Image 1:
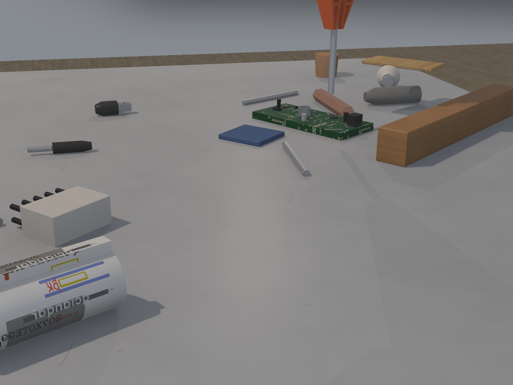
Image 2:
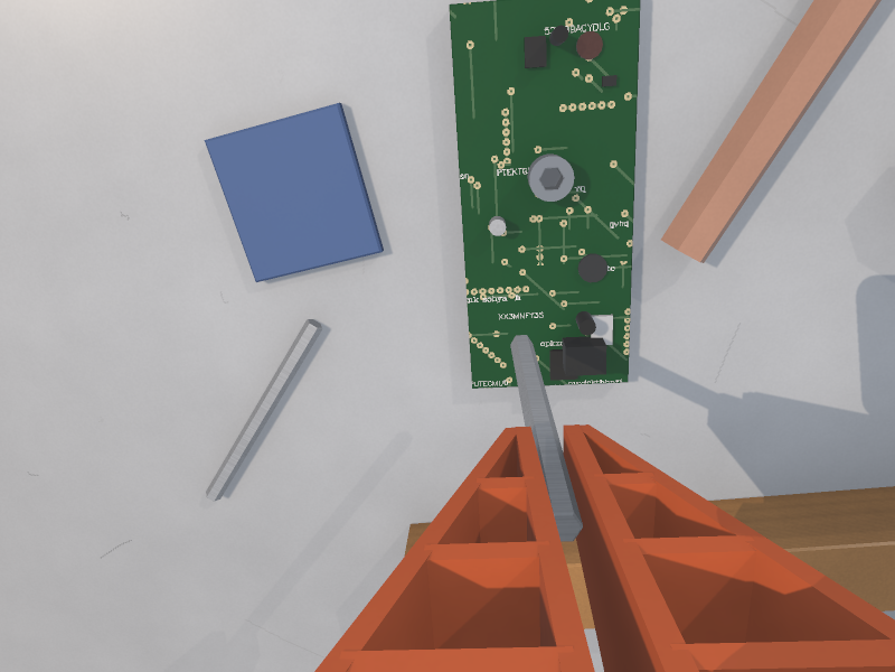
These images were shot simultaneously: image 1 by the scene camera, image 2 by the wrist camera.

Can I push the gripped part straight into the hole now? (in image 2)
Not yet. Shift the gripped part 7 mm to the right and 36 mm toward the top of the picture. Then guide it straight in.
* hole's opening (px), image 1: [304, 106]
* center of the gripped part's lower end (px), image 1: [330, 93]
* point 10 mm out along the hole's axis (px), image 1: [304, 95]
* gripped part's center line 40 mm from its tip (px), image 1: [333, 44]
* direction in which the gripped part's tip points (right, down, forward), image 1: [-0.02, 0.94, 0.33]
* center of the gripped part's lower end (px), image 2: [521, 343]
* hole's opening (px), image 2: [551, 179]
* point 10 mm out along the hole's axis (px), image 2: [556, 183]
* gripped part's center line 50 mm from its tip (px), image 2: [545, 450]
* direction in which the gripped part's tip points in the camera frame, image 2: [0.03, -0.34, 0.94]
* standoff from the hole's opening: 19 mm
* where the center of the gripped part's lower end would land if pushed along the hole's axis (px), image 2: [517, 319]
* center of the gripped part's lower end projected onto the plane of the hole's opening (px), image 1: [329, 116]
